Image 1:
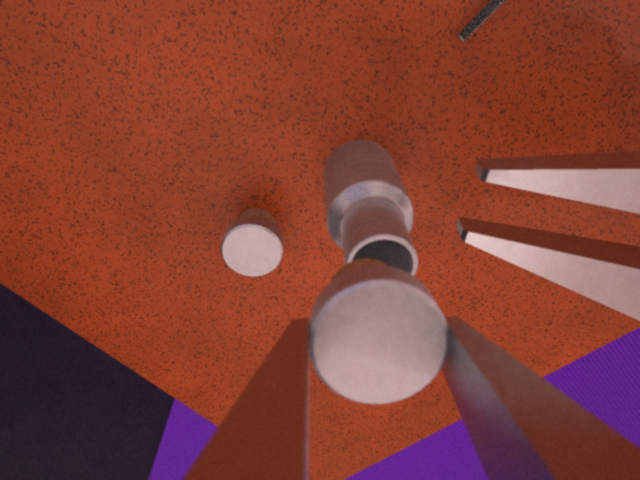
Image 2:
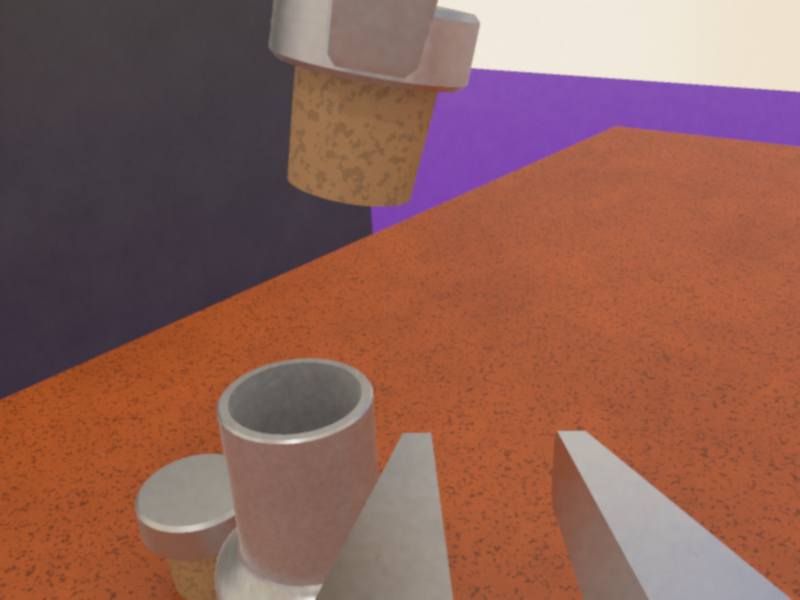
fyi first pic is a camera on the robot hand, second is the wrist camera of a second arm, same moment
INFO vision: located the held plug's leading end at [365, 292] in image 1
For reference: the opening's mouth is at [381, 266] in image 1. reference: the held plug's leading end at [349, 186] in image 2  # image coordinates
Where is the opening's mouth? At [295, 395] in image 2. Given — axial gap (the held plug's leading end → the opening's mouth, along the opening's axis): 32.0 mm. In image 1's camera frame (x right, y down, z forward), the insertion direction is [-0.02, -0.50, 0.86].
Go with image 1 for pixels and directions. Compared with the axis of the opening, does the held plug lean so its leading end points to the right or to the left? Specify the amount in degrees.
left, 3 degrees
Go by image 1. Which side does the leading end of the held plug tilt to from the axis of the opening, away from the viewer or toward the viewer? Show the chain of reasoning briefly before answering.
If it were straight, the held plug would be seen about 37° from end-on
It's seen about 24° from end-on
Its tail end leans 37 - 24 = 13° toward the viewer, so its leading end points away from the viewer
Answer: away
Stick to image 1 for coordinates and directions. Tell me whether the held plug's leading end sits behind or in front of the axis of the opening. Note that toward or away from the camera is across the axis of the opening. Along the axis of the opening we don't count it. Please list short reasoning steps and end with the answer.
Image 1: leading end at [365, 292], opening at [381, 266]
Image 2: leading end at [349, 186], opening at [295, 395]
Let g be the gap along the axis, d the offset away from image 1's camera, and s the offset to the right in image 1
s ≈ -6.9 mm
In image 1 it looks 6.0 mm out along the axis: 0.57 g + 0.82 d + 0.03 s = 6.0
In image 2 it looks 32.4 mm out along the axis: 0.85 g - 0.11 d - 0.51 s = 32.4
Solving: g = 32.1 mm, d = -14.7 mm
Answer: in front
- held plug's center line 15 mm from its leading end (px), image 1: [371, 317]
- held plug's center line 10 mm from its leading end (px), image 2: [359, 125]
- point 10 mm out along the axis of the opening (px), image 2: [288, 343]
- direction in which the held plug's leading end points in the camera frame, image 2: [-0.18, 0.91, 0.38]
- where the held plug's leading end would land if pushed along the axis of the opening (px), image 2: [363, 357]
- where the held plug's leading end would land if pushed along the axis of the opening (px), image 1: [355, 235]
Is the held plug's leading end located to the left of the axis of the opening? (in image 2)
no
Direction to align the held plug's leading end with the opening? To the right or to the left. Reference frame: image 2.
left
